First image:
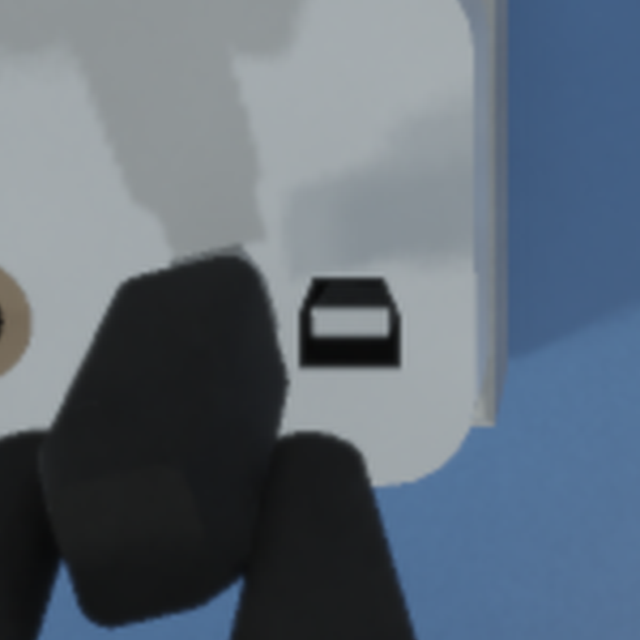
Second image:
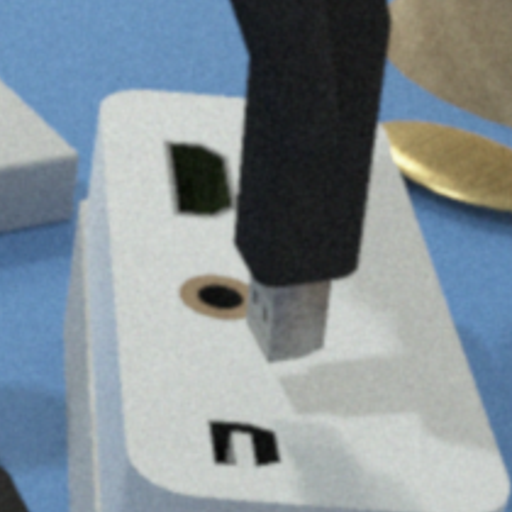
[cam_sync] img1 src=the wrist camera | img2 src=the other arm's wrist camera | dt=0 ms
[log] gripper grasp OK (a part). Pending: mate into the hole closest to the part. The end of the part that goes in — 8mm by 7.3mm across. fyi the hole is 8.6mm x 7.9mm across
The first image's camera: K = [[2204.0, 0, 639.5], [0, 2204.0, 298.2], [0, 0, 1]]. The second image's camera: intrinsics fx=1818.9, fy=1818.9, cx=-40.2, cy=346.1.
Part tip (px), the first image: [218, 293]
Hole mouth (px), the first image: [349, 323]
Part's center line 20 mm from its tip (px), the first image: [190, 377]
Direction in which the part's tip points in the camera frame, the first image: [-0.08, -0.30, 0.95]
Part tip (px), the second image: [285, 339]
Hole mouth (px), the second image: [244, 444]
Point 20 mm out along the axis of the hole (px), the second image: [274, 301]
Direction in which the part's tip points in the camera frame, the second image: [0.02, 0.78, 0.62]
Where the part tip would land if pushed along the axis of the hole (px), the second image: [272, 401]
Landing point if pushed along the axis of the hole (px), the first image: [237, 271]

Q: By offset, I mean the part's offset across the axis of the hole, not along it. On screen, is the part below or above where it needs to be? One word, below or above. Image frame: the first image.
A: above

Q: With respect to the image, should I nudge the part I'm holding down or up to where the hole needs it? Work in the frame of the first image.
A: down

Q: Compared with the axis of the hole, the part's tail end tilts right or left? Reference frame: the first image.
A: Right

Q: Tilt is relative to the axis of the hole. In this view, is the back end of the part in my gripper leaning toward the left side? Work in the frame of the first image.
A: No

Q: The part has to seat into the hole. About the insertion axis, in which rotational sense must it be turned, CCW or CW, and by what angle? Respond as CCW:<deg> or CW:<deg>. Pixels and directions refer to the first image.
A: CW:13

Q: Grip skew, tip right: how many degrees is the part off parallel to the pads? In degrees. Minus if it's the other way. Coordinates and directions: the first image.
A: -4
